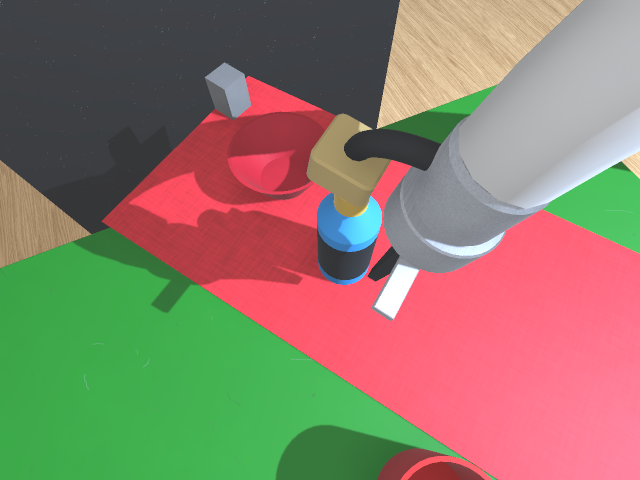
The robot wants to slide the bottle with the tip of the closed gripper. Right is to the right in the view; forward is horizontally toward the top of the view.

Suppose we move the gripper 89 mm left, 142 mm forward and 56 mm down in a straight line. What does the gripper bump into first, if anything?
The bottle
